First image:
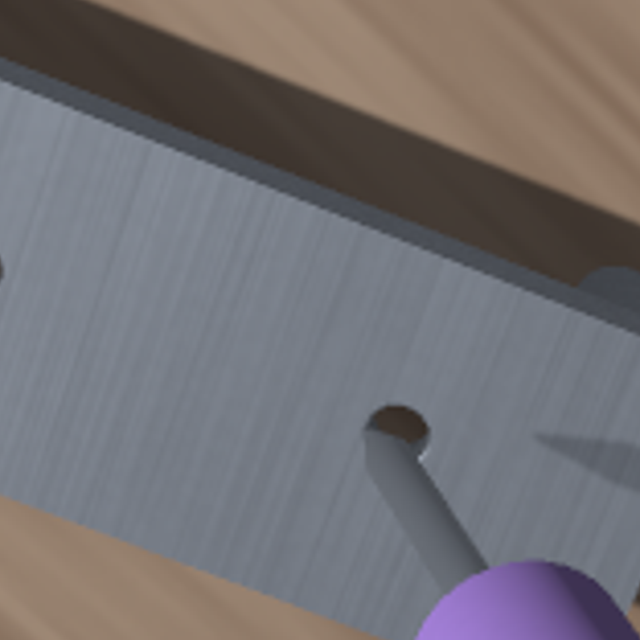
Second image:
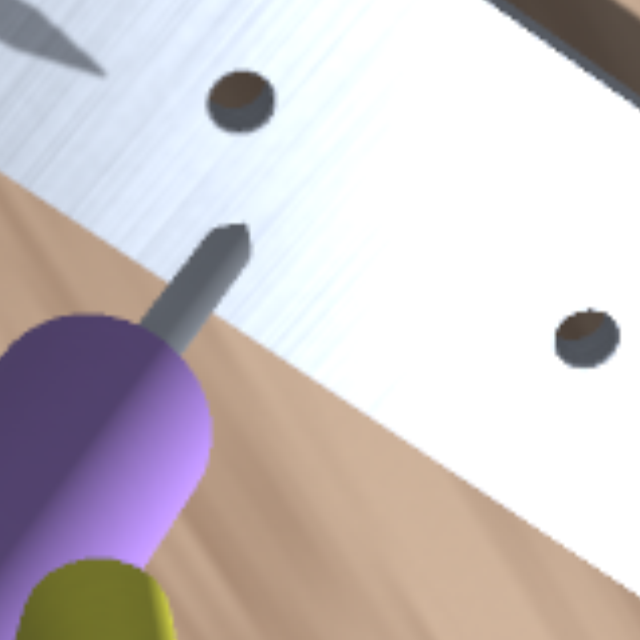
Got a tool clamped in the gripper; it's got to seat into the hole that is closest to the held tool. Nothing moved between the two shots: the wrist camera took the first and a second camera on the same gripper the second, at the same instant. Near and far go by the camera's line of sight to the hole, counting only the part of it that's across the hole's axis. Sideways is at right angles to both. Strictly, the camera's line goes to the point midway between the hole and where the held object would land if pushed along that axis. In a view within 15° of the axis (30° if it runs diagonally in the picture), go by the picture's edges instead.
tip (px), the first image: (371, 431)
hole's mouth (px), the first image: (397, 435)
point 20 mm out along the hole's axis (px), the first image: (347, 592)
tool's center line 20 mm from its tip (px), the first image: (475, 595)
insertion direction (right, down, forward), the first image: [0.00, -0.46, 0.89]
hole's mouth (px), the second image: (241, 102)
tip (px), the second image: (244, 226)
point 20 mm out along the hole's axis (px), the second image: (290, 272)
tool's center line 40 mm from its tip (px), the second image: (13, 536)
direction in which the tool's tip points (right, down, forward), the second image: [0.33, -0.35, 0.87]
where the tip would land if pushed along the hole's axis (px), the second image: (226, 161)
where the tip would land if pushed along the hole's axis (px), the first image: (390, 376)

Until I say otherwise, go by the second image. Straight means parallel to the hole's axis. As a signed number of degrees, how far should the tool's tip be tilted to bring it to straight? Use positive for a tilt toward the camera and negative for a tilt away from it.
+12°

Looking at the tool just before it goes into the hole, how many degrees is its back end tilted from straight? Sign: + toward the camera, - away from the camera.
+12°

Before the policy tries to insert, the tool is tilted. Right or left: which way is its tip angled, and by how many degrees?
Right, 17 degrees

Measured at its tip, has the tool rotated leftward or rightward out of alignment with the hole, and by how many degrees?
Rightward, 17°

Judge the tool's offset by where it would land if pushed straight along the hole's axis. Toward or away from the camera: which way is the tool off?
Away from the camera

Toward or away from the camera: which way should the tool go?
Toward the camera
